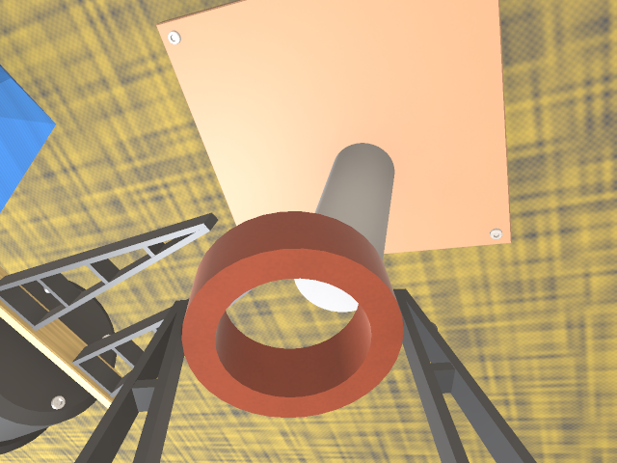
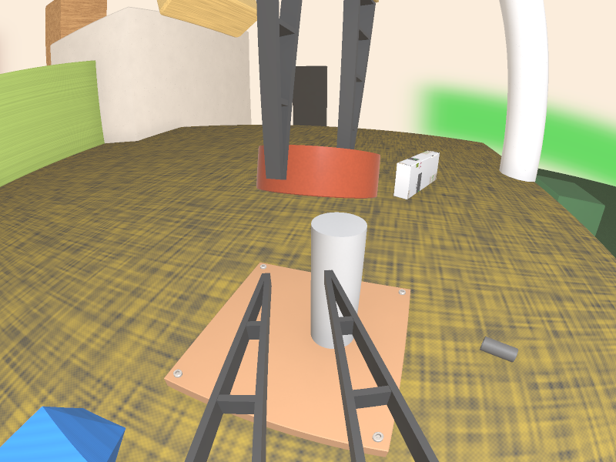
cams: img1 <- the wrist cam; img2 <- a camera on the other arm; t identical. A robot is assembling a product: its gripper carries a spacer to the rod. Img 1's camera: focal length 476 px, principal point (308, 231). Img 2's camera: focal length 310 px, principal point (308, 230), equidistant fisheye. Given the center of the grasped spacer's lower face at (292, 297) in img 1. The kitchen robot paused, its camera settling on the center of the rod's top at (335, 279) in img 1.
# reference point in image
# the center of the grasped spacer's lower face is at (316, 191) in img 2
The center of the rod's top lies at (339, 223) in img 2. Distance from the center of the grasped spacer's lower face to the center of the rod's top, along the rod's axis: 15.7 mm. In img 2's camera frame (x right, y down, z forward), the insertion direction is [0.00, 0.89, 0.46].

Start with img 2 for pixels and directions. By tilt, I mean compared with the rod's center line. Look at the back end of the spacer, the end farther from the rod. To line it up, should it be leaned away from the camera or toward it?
Toward it
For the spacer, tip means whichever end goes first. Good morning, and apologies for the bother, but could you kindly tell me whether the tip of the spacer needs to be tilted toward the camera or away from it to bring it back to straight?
Away
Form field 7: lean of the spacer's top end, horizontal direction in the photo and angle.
Right, 2.9°
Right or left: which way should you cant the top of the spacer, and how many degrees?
Left, 2.9 degrees
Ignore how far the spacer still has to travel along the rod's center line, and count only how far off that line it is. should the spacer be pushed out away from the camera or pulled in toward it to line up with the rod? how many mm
pushed out away from the camera, 4.2 mm
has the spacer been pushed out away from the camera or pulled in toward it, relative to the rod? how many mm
pulled in toward the camera, 4.2 mm
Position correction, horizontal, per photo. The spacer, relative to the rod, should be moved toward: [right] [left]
Right
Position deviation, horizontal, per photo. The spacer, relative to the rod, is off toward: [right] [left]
Left
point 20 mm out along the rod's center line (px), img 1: (322, 333)
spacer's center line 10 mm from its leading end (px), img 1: (293, 324)
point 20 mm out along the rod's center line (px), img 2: (341, 178)
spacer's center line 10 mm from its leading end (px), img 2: (318, 165)
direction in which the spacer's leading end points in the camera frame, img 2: [-0.07, 0.98, 0.20]
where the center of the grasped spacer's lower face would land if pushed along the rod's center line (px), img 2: (316, 227)
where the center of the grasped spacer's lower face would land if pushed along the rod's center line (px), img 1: (305, 257)
